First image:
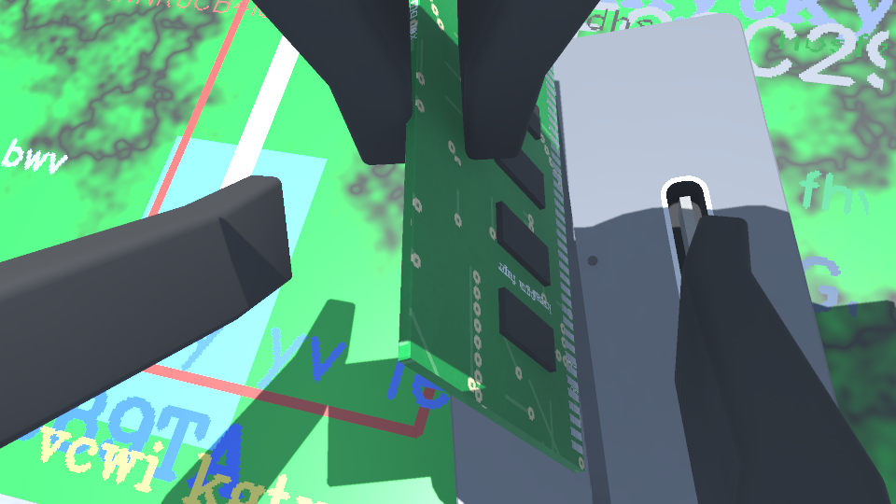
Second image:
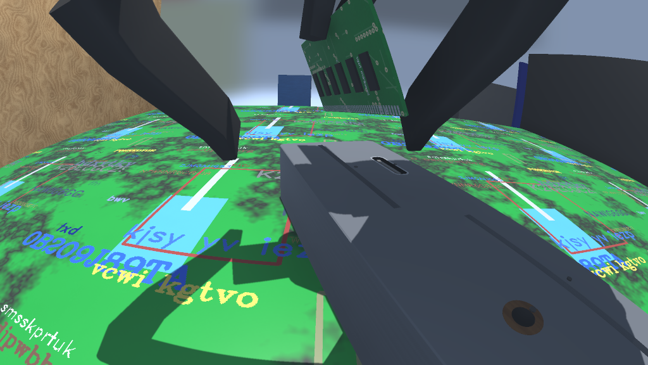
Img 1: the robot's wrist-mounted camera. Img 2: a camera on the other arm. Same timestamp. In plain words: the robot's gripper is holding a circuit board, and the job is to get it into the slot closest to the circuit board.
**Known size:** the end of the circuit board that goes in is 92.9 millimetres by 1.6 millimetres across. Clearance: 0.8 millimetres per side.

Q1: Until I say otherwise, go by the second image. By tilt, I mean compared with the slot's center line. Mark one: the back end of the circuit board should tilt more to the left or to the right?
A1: right
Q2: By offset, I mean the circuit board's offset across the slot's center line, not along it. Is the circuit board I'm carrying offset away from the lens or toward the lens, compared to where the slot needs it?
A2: It's offset toward the lens.
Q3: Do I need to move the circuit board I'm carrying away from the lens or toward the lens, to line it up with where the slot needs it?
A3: I need to move it away from the lens.
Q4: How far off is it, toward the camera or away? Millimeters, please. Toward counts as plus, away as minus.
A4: +1.5 mm
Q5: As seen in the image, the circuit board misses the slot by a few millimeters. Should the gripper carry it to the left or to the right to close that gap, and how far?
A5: To the left, 0.8 mm
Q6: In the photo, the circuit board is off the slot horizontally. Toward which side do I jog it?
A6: The left side
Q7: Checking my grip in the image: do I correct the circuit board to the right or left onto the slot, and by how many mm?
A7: Left, 0.8 mm
